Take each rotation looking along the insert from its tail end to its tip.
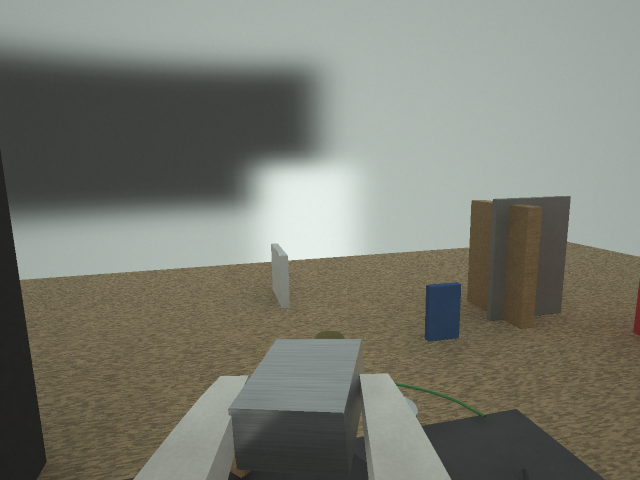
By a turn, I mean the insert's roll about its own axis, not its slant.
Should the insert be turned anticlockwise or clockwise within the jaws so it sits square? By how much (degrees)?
clockwise, 4°
